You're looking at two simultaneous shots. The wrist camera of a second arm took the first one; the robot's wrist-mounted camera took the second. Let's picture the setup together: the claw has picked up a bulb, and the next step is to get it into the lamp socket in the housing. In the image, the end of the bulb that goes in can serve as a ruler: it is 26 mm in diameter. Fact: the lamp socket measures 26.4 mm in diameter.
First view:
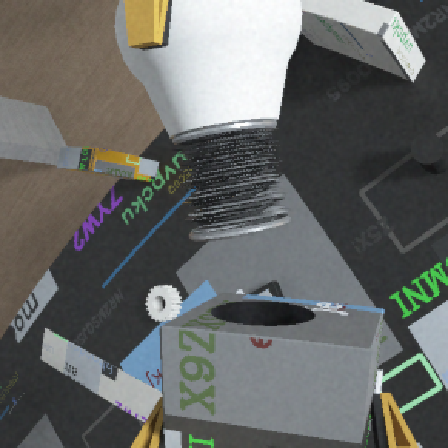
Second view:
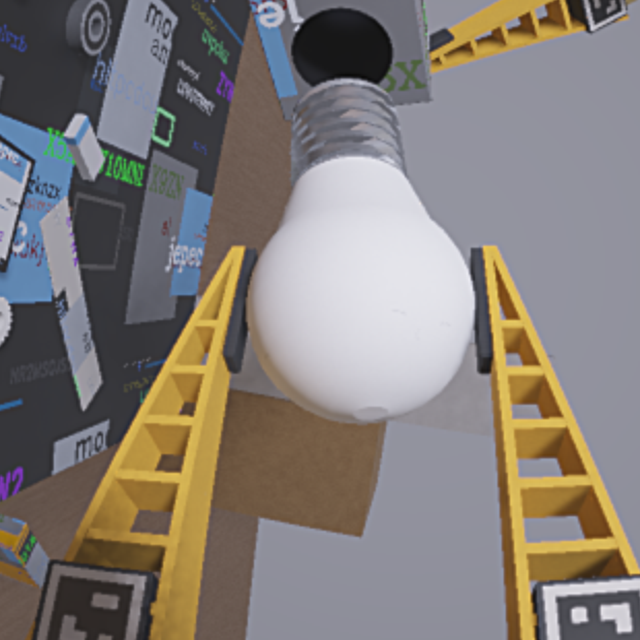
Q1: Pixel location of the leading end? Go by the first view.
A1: (240, 230)

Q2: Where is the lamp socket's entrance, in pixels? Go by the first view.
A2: (263, 312)

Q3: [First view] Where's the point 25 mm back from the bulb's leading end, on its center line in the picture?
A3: (224, 131)

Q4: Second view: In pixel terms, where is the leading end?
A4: (344, 116)

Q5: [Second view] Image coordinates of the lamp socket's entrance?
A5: (341, 53)

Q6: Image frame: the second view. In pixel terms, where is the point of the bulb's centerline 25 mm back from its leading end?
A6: (350, 195)

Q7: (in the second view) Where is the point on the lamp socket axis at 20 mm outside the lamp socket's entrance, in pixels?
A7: (335, 93)

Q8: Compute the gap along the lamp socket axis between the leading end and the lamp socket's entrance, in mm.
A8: 20.3 mm

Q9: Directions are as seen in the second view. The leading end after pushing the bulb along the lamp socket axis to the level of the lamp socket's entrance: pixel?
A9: (349, 74)

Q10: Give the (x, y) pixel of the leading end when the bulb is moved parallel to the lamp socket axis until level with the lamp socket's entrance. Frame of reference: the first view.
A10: (237, 310)

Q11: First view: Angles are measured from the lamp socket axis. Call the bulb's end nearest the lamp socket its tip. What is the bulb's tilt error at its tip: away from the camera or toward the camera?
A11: The tip is off by 2° away from the camera.

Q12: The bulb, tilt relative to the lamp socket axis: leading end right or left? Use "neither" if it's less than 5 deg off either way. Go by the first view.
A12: right

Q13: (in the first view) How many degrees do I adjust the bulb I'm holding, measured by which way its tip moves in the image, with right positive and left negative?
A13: -11°

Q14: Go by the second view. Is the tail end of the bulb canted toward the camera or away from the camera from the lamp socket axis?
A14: away

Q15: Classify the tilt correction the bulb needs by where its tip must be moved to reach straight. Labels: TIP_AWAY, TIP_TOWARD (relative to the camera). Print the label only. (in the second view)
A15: TIP_AWAY
